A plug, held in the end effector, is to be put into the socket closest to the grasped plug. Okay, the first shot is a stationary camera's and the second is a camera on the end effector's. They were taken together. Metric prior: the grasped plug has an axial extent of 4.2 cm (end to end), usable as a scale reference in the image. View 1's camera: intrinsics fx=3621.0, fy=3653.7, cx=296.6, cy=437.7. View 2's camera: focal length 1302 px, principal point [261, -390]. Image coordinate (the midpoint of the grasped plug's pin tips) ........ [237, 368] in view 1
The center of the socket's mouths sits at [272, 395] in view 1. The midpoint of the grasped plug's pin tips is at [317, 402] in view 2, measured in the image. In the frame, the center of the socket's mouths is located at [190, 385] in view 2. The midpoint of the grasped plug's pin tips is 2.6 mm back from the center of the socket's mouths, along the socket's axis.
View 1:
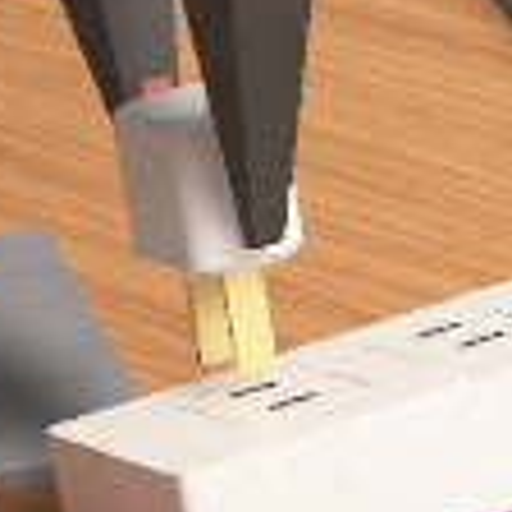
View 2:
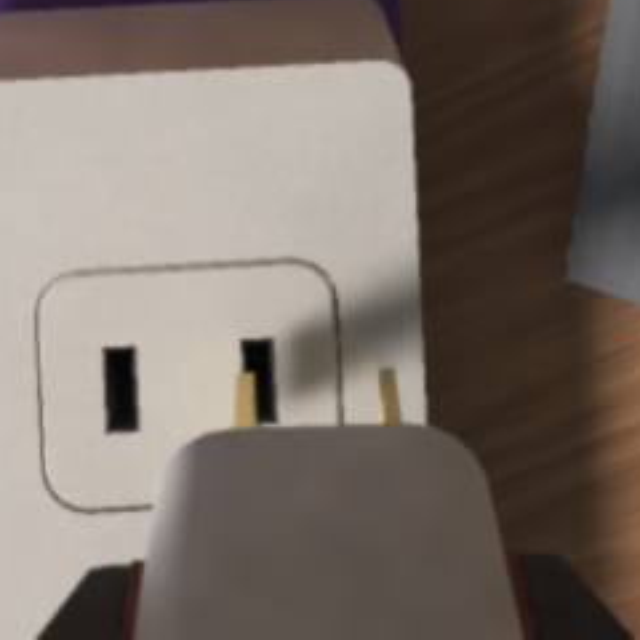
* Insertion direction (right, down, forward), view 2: [-0.02, 0.00, 1.00]
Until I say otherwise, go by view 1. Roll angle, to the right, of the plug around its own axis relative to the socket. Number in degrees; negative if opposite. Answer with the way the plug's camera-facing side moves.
0
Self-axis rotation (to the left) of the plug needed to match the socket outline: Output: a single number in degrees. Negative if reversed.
0
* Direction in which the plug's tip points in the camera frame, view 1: [0.15, 0.95, 0.28]
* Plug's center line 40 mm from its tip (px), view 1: [195, 110]
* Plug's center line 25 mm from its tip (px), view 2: [326, 622]
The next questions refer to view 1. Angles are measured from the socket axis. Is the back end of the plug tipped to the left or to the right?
right
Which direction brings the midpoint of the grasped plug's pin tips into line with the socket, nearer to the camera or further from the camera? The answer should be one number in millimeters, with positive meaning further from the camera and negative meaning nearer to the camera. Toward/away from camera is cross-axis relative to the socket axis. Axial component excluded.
-10.7
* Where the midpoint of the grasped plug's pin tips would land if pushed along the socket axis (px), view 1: [240, 384]
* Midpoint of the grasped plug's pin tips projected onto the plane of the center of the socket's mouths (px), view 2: [315, 386]
